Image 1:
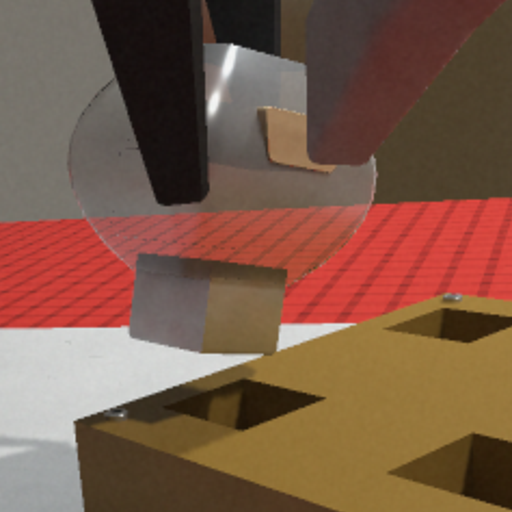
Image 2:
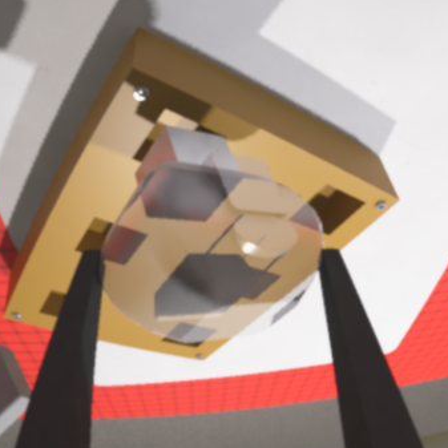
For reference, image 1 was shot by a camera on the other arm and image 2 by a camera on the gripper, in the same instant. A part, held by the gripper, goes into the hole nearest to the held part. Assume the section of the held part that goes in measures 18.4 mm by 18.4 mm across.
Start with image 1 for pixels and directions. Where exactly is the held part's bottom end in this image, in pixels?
(201, 346)

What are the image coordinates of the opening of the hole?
(243, 402)

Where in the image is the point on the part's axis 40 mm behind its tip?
(230, 114)

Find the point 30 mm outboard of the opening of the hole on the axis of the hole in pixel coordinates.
(230, 233)

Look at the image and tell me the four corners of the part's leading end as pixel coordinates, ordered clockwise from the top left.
(131, 338), (201, 340), (272, 355), (201, 353)

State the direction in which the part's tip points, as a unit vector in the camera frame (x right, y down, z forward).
[-0.11, 0.99, 0.11]

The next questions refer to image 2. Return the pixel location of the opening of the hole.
(178, 147)

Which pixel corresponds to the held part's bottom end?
(178, 153)

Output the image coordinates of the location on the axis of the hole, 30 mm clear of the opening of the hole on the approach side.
(182, 226)

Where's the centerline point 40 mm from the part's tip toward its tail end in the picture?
(227, 285)

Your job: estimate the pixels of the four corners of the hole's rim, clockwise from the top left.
(165, 109), (226, 137), (190, 181), (131, 158)

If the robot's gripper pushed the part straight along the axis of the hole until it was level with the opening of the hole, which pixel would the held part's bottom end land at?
(177, 129)

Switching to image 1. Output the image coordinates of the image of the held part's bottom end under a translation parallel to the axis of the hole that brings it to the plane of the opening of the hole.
(206, 402)

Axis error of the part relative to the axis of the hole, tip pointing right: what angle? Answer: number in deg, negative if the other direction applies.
-11.6

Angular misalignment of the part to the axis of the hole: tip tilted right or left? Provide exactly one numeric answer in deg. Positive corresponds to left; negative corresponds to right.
11.6

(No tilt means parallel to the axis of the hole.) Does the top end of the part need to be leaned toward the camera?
Yes

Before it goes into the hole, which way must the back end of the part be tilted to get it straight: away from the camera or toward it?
The back end must be tilted 10.4° toward the camera.

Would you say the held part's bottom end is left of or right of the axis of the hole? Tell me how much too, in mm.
Left, 6.4 mm

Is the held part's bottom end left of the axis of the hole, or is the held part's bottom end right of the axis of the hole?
Left

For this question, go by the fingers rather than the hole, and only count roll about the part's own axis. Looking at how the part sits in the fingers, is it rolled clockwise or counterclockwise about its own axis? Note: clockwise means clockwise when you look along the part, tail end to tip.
Clockwise

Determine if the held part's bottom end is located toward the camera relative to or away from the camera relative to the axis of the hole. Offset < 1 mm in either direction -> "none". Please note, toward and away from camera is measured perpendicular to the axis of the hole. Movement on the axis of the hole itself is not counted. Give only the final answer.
Away

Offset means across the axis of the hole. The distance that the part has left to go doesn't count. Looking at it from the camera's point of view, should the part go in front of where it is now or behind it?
front
